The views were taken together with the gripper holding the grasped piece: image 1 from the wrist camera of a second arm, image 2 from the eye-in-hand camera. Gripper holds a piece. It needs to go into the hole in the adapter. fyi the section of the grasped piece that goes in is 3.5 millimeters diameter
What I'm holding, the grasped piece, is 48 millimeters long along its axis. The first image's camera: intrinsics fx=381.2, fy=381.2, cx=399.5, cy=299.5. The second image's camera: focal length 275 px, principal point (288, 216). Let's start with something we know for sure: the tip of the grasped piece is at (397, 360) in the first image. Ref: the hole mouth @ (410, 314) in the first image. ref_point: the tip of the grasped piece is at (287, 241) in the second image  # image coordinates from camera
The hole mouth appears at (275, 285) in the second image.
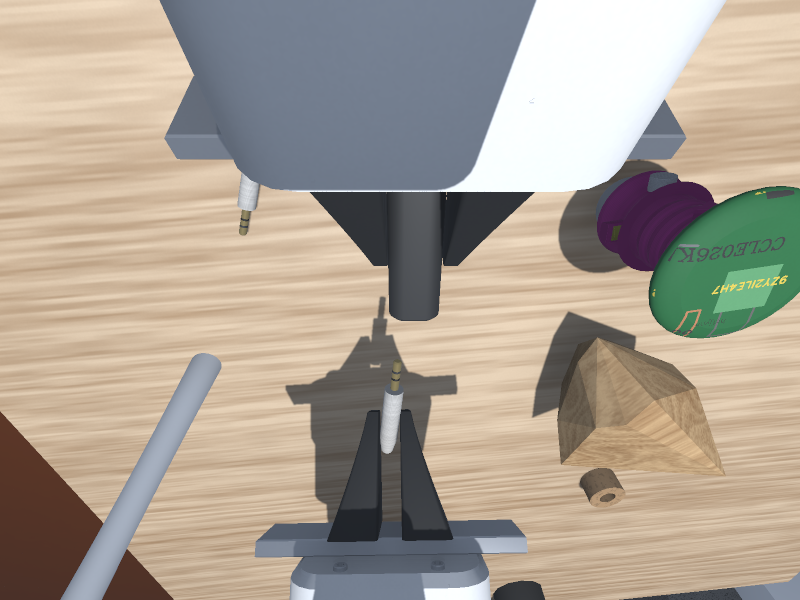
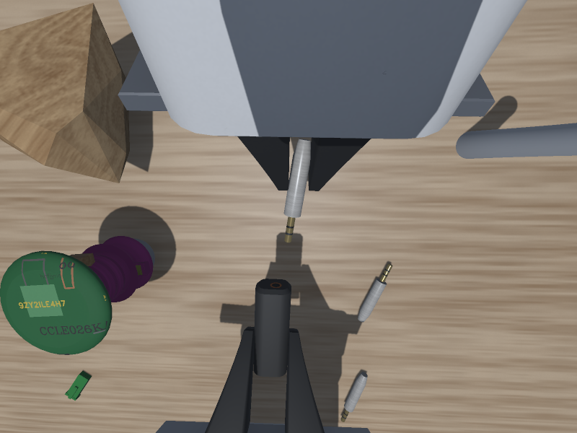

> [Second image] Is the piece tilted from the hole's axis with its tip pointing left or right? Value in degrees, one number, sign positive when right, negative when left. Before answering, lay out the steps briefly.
Tip at (287, 241)
30 mm back along its center line: (297, 180)
If it were straight, that would be at (290, 178)
The difference has a component of 6.9 px right
At about 2.23 px/mm, that's 6.9 / 2.23 = 3.1 mm
Its back end leans asin(3.1 / 30) = 6° that way, so its tip points left
Answer: -6

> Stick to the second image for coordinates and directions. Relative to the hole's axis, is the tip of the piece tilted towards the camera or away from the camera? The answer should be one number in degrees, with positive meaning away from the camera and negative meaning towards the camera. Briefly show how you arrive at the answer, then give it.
If it were straight, the piece would be seen about 72° from end-on
It's seen about 65° from end-on
Its back end leans 72 - 65 = 7° towards the camera, so its tip points away from the camera
Answer: 7

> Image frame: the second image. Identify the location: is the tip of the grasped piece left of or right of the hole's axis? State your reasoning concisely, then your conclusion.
Tip at (287, 241), hole at (275, 285)
Gap along the axis ≈ 22.8 mm
Pushed straight in, it lands at (285, 285)
Its miss has a component of 9.5 px right
Scale that way ≈ 2.01 px/mm
Offset = 9.5 / 2.01 = 4.7 mm
Answer: Right

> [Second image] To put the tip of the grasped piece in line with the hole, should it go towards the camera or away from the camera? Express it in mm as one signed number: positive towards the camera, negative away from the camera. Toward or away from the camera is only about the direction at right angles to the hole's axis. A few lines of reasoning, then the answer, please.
The second image: tip at (287, 241), hole at (275, 285)
The first image: tip at (397, 360), hole at (410, 314)
Let g be the gap along the axis, d the offset away from the second image's camera, and s the offset to the right in the second image
s ≈ 4.7 mm
In the second image it looks 20.4 mm out along the axis: 0.89 g + 0.46 d - 0.01 s = 20.4
In the first image it looks 18.7 mm out along the axis: 0.82 g - 0.57 d + 0.02 s = 18.7
Solving: g = 22.9 mm, d = 0.2 mm
Answer: 0.2
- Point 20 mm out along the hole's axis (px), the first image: (409, 356)
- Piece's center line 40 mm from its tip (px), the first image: (388, 436)
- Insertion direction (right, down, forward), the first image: [0.00, -0.84, -0.54]
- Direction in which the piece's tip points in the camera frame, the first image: [0.10, -0.90, -0.43]
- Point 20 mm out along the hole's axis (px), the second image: (277, 247)
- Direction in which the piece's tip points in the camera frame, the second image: [-0.15, 0.93, 0.34]
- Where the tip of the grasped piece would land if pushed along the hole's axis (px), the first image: (397, 313)

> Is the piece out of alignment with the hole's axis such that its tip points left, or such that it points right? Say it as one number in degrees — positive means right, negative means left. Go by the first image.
6

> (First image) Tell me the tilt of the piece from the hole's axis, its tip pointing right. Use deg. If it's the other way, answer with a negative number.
6

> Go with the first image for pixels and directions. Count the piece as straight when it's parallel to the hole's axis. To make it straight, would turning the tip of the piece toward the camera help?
Yes
